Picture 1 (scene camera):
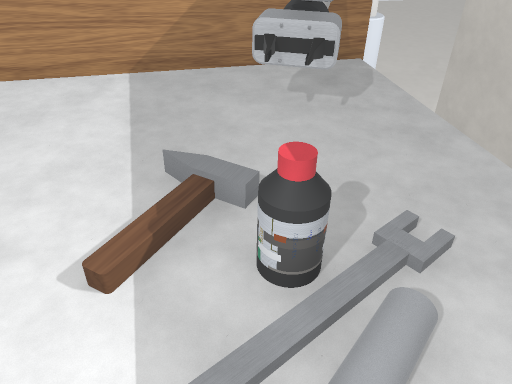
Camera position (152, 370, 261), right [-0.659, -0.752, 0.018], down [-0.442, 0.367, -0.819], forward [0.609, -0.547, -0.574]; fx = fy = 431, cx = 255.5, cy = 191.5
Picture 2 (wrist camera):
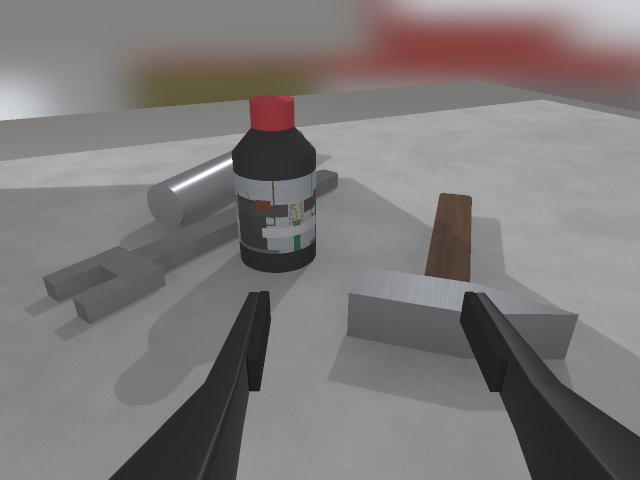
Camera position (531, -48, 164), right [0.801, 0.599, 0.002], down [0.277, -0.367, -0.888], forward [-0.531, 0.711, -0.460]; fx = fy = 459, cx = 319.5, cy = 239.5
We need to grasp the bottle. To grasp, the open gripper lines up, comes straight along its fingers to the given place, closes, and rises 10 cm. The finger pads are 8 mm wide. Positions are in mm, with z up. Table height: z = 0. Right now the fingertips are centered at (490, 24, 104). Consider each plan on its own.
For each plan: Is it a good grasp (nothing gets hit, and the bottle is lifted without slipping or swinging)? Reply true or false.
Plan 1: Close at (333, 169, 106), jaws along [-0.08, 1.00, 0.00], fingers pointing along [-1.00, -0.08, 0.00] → true
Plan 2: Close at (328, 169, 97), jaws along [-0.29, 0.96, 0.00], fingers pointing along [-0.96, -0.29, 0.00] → true
